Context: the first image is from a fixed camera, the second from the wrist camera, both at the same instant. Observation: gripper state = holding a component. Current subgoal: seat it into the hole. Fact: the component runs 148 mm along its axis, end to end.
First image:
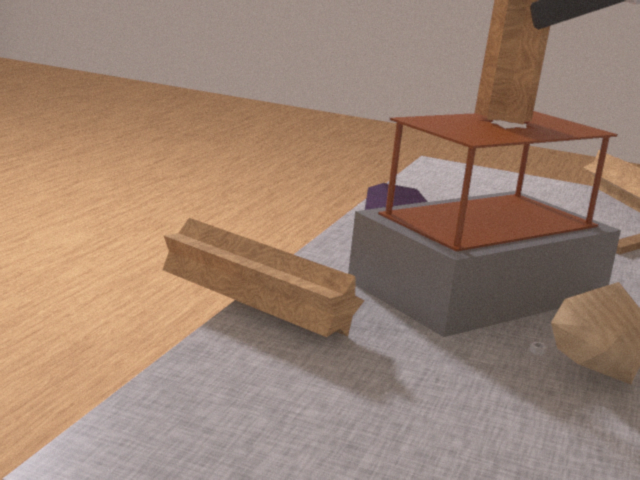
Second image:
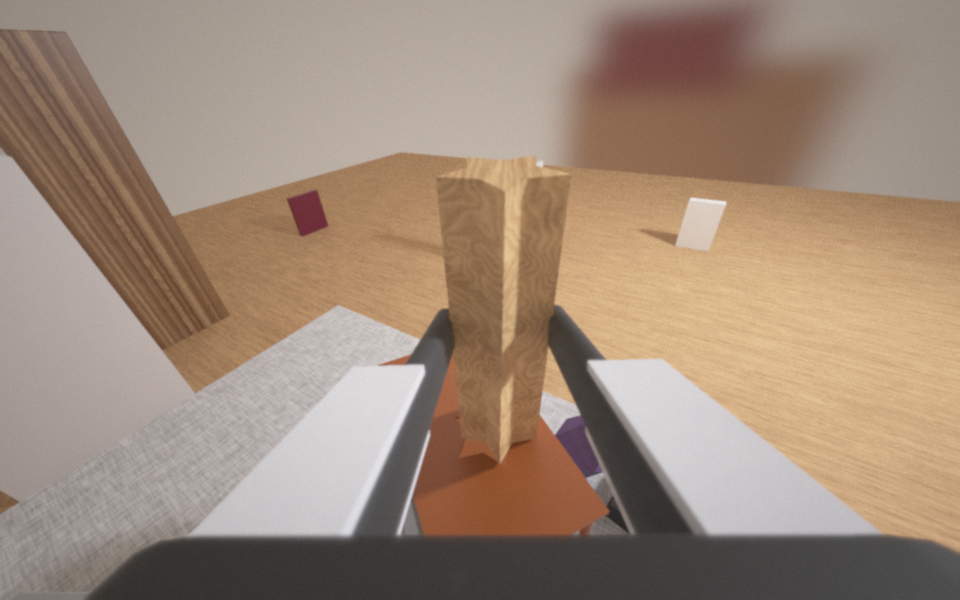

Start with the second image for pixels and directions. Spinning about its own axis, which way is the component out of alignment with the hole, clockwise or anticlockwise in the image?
It's out clockwise.
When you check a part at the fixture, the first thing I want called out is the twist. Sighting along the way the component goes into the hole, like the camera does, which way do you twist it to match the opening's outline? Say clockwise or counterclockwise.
counterclockwise
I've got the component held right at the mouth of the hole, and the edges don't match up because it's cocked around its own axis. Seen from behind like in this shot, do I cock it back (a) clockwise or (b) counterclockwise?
b
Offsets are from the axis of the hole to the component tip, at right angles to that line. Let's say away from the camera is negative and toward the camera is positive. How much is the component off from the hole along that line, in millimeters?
-2 mm
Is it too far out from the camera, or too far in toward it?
Too far out from the camera, 2 mm.
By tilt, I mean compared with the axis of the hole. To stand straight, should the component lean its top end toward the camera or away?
away
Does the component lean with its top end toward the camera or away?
toward
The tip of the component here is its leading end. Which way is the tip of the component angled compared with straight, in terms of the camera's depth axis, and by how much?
Away from the camera, 2°
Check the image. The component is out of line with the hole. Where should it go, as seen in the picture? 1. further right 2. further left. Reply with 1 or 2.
2
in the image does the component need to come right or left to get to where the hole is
left
